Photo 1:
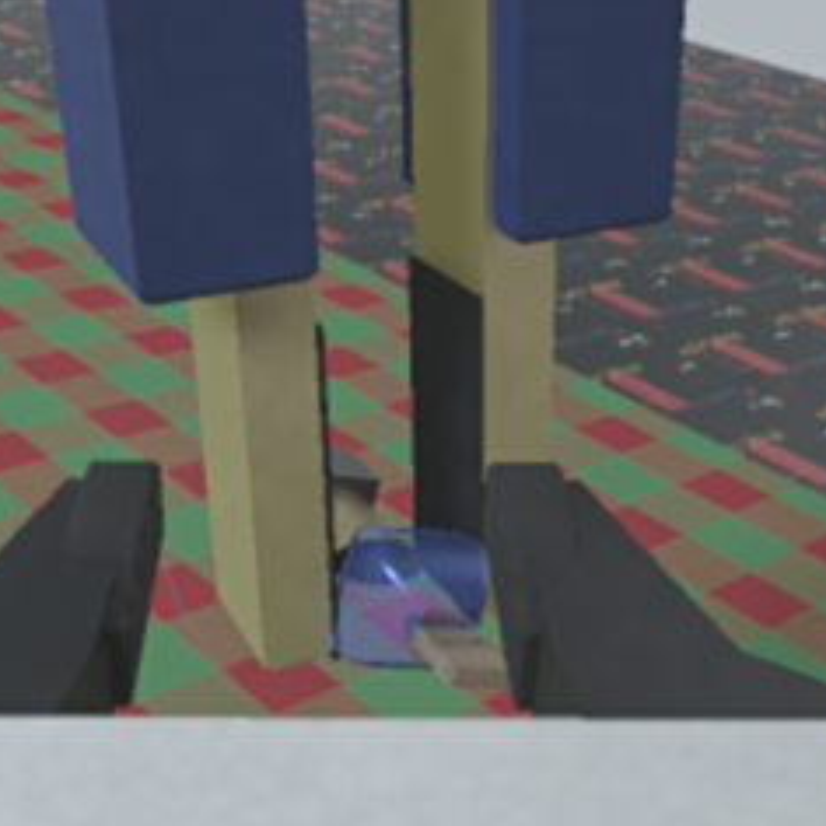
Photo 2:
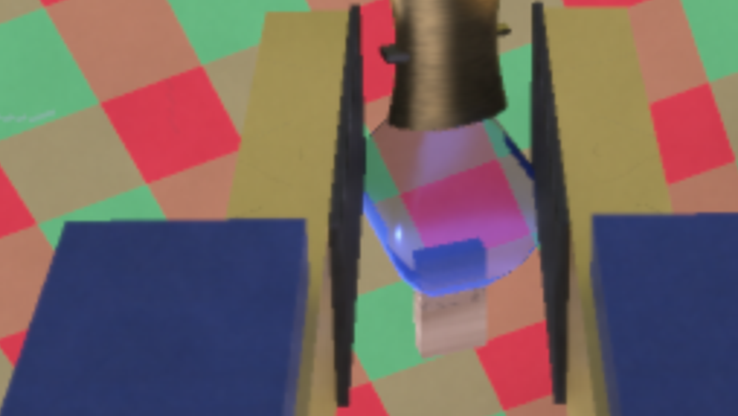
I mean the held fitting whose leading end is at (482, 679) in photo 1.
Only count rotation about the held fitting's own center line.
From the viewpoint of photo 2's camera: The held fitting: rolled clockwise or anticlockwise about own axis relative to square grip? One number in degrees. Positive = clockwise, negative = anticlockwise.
-18
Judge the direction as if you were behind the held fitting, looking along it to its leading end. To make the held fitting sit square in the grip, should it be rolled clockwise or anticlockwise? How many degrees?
clockwise, 18 degrees
